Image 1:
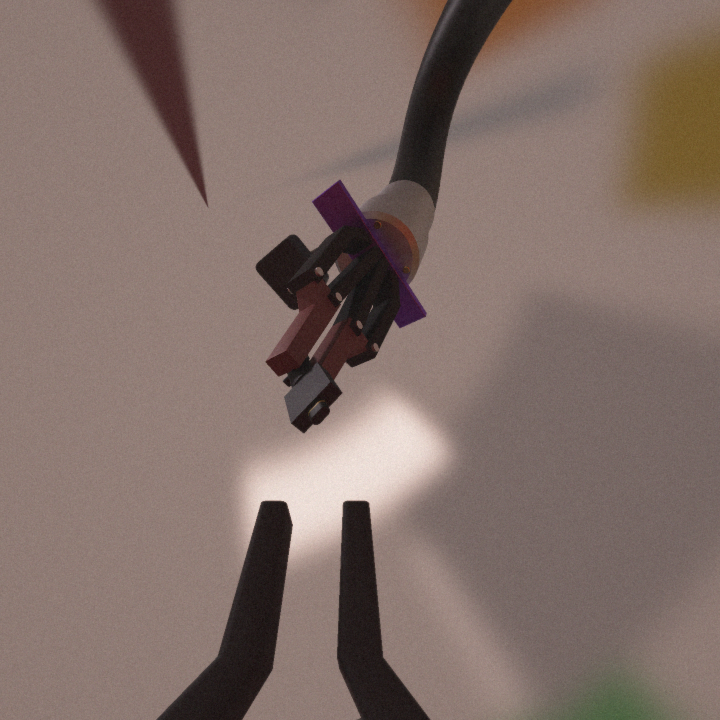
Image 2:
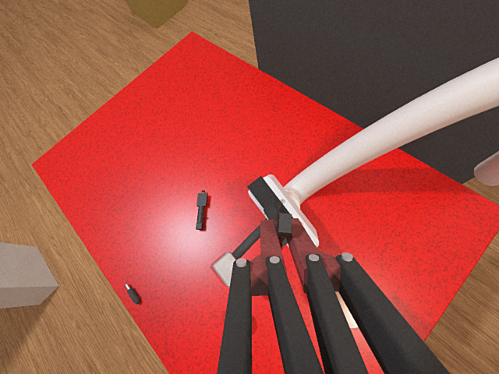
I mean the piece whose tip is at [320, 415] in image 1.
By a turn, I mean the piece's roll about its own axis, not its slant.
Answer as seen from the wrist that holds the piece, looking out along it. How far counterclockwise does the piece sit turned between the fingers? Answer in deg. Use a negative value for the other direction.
-8.0
